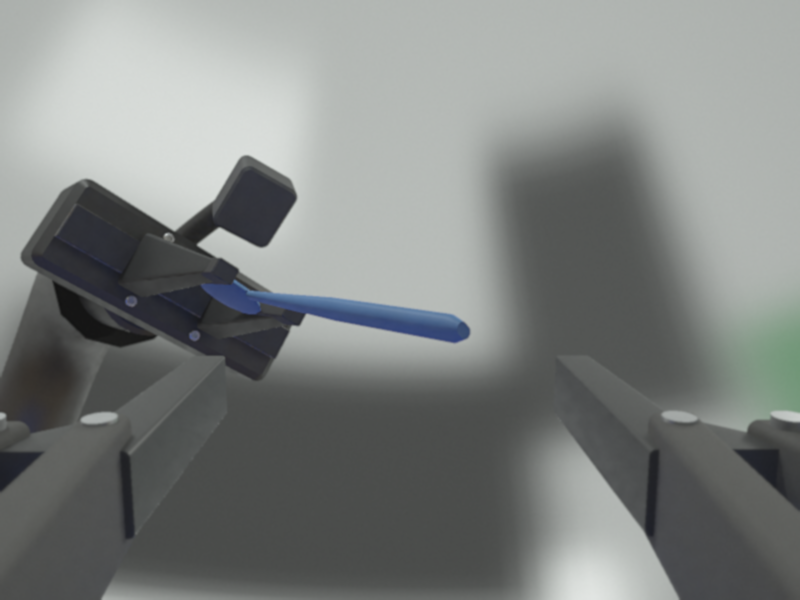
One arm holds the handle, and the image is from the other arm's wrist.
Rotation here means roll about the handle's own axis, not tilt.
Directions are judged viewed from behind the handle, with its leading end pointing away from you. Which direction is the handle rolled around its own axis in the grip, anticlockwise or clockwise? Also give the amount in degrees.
11° anticlockwise
